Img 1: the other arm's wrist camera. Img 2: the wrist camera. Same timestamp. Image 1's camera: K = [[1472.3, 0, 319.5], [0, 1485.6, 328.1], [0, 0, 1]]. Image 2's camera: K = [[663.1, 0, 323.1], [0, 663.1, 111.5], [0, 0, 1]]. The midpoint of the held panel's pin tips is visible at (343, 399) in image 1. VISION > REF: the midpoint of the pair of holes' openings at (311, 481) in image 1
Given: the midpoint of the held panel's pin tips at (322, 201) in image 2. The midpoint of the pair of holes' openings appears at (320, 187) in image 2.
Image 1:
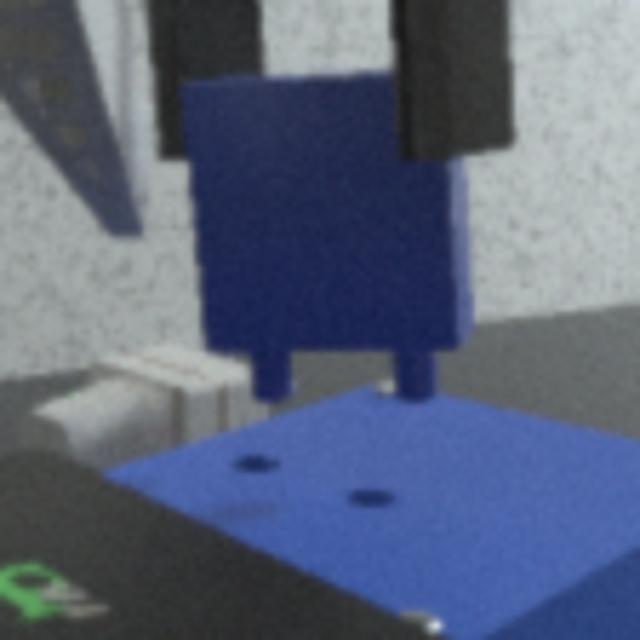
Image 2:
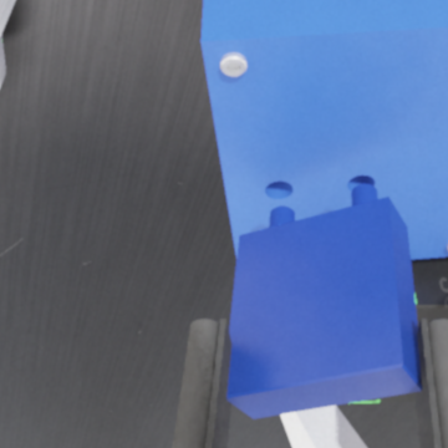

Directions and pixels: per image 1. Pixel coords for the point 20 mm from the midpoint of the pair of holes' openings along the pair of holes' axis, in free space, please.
(314, 328)

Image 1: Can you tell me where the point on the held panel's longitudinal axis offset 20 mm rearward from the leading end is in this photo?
(333, 246)

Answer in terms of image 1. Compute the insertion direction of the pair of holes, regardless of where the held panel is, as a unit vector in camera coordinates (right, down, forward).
[-0.02, 0.97, 0.23]

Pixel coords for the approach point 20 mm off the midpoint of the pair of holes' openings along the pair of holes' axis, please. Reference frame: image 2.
(328, 259)

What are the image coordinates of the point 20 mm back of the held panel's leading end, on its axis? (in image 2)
(322, 283)

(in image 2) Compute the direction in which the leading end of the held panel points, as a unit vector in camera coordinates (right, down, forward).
[0.00, -0.72, 0.70]

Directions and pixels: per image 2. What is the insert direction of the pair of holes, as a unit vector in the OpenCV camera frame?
[-0.09, -0.69, 0.71]

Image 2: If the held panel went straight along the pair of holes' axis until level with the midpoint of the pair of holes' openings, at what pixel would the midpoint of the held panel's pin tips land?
(318, 168)

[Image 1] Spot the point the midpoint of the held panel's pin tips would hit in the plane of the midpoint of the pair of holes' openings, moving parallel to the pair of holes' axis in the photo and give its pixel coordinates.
(341, 468)

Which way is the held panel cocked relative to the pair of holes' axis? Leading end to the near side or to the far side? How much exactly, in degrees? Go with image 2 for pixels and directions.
1.3 deg to the near side

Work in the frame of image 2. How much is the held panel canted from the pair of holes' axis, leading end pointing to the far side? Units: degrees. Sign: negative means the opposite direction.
-1.3

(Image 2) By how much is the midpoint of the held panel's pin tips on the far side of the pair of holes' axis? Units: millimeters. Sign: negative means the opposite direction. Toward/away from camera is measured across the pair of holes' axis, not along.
-7

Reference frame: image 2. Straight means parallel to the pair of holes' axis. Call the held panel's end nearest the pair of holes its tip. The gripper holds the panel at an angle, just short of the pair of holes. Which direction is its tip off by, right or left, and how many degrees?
Right, 5.5 degrees

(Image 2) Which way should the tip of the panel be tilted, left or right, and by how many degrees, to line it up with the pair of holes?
Left, 5.5 degrees

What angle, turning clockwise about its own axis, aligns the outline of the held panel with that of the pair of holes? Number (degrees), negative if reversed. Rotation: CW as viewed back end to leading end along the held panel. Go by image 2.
+23.8

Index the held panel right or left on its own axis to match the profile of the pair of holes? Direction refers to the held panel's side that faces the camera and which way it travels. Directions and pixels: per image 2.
Right

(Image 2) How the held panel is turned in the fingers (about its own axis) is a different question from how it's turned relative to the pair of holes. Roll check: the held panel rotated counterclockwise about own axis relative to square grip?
Yes
